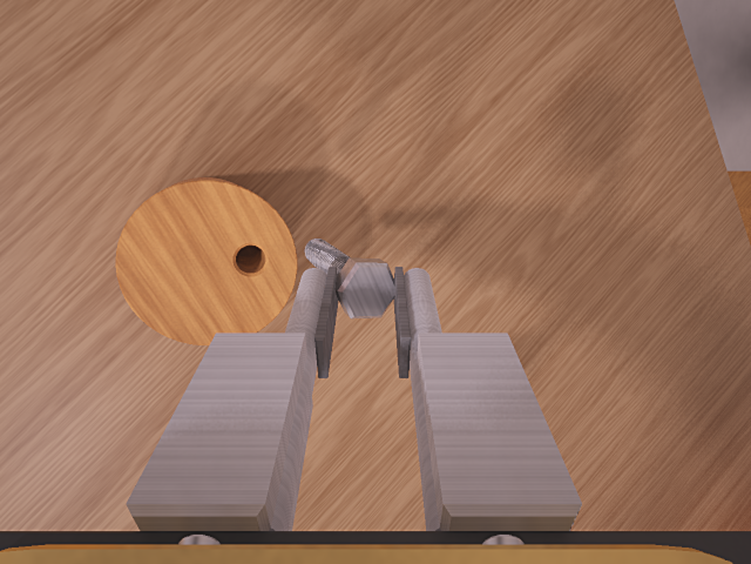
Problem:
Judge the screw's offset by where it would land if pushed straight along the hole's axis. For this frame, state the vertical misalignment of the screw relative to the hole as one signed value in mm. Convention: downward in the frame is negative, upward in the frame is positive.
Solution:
+2.0 mm

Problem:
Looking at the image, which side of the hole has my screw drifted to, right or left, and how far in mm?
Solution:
Right, 24.8 mm

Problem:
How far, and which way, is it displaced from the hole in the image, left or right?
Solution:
24.8 mm right

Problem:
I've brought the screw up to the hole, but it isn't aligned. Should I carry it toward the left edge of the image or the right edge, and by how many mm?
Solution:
The left edge, 24.8 mm
